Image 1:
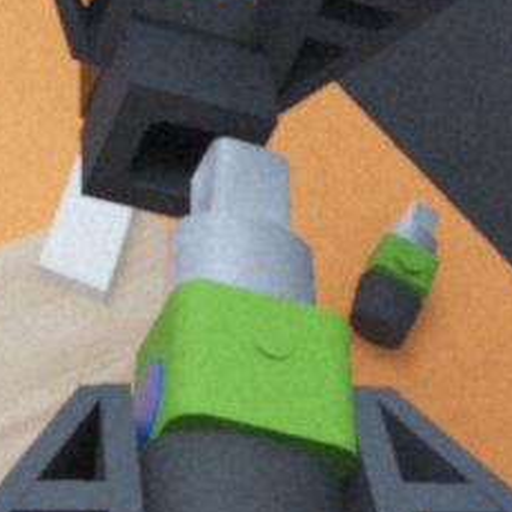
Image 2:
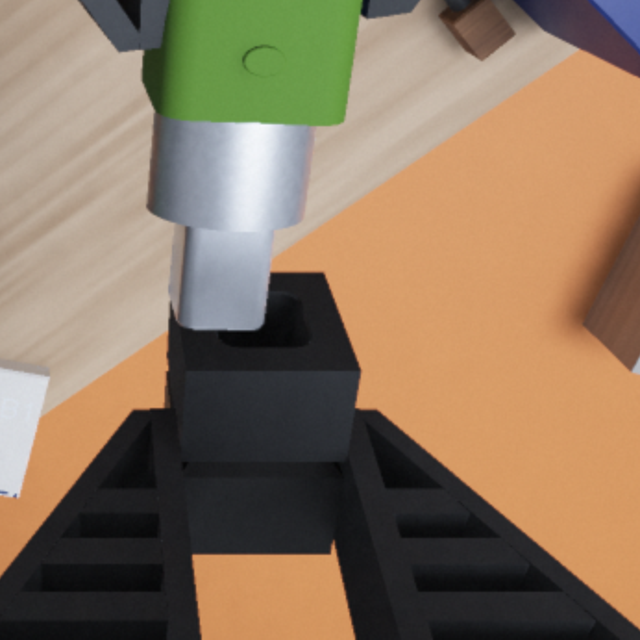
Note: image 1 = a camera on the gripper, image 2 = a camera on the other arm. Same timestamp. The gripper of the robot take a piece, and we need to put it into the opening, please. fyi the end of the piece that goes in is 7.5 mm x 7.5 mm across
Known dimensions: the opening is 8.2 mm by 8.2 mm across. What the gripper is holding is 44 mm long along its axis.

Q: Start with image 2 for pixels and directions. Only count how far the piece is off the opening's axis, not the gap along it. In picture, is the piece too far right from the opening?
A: No
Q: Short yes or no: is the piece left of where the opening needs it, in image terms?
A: Yes
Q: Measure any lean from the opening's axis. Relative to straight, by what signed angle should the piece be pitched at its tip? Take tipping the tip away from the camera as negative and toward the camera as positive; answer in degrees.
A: -9°
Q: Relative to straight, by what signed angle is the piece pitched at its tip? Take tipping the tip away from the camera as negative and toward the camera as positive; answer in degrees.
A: +9°
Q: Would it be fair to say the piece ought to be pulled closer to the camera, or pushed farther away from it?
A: pushed
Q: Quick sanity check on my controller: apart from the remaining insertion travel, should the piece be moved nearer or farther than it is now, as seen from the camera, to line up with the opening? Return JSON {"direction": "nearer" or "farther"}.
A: {"direction": "farther"}
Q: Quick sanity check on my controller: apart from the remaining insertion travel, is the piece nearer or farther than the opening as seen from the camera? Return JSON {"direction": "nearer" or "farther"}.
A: {"direction": "nearer"}
